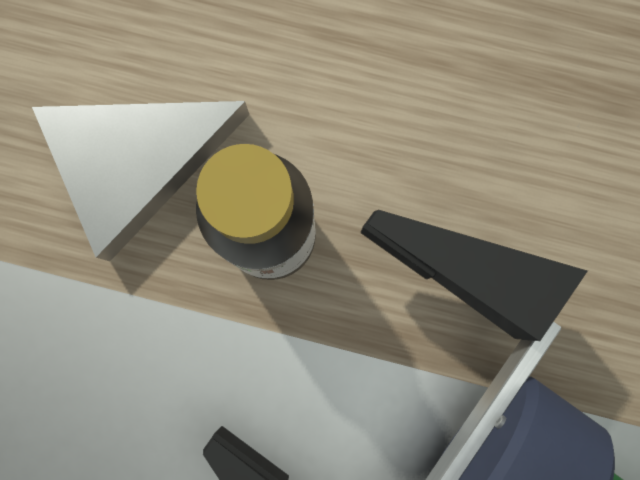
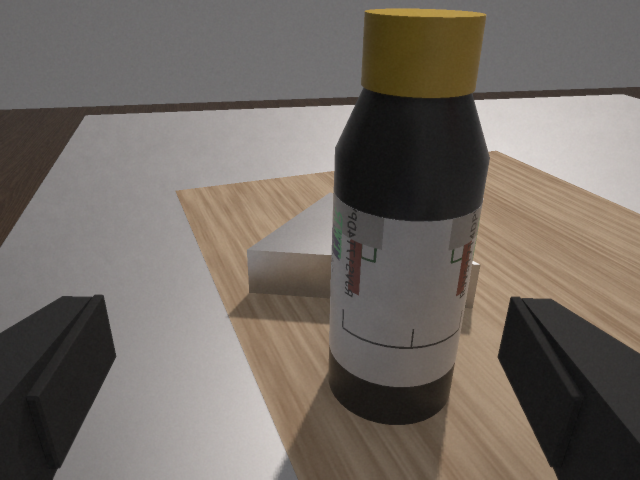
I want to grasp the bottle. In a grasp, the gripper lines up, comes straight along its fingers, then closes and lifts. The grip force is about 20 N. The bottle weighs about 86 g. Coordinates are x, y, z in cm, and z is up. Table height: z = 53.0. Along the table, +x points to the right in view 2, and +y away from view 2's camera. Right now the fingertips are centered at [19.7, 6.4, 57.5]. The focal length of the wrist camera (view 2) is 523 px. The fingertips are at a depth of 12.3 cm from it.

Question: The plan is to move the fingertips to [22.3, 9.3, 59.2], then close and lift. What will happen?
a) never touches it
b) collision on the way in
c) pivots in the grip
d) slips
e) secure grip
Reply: e

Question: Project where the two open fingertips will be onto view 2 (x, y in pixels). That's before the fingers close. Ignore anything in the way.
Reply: [237, 211] and [575, 213]

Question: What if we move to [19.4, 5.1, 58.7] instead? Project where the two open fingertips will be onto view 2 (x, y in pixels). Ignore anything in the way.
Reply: [62, 317] and [515, 319]

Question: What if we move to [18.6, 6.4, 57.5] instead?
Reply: [62, 325] and [455, 326]
